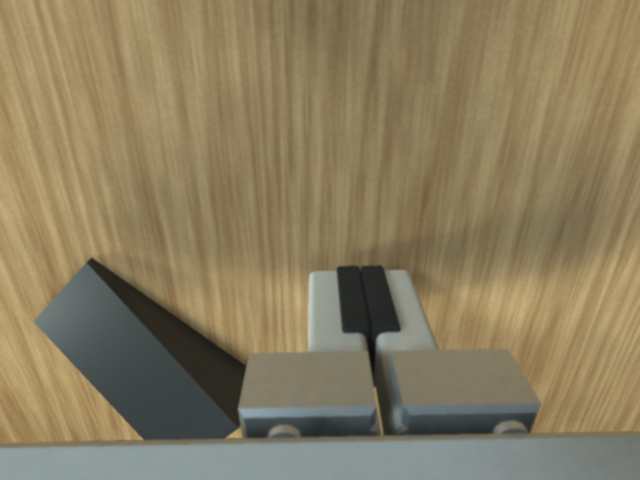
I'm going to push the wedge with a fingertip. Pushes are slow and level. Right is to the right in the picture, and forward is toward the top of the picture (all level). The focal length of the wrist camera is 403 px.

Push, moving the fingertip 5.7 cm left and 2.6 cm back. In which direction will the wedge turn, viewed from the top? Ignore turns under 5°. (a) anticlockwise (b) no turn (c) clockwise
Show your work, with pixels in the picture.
The push goes from [358, 292] to [174, 360].
In the picture, it goes mostly left.
The center of mass is at [161, 374]. Projected to the push's height, it's at [164, 368].
The push's line passes through the center of mass.
Pushing left, through the center of mass, slides it with almost no turn.
Answer: b
